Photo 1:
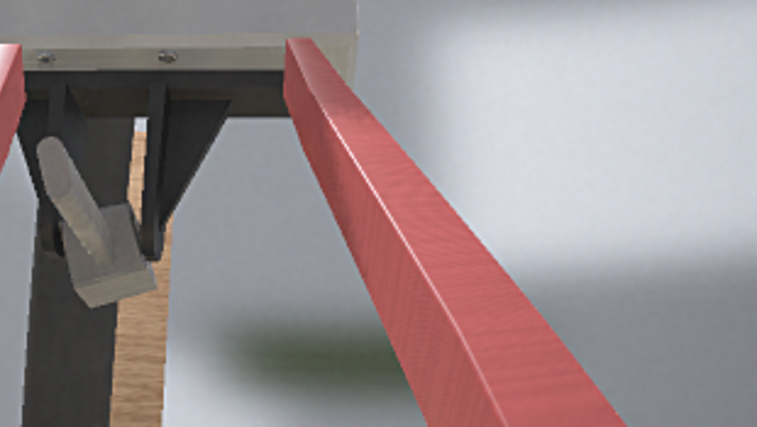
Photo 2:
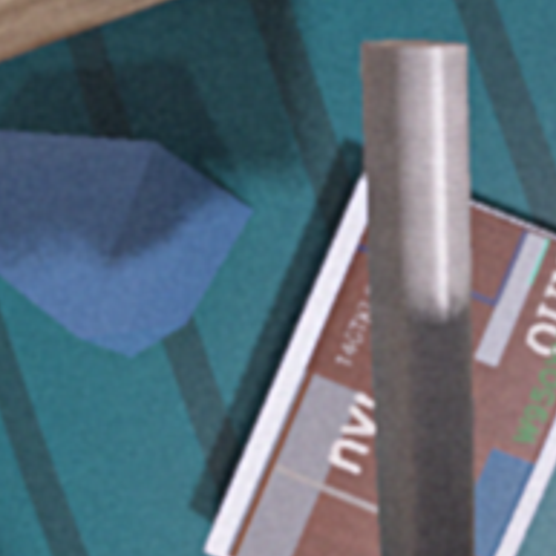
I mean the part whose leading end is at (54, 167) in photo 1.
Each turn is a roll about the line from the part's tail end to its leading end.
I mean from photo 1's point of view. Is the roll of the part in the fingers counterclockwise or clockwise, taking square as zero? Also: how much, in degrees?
20° counterclockwise
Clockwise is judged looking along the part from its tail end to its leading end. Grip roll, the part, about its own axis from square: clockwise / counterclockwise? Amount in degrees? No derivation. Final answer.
20° clockwise
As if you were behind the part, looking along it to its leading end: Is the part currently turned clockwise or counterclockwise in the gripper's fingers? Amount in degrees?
20° clockwise
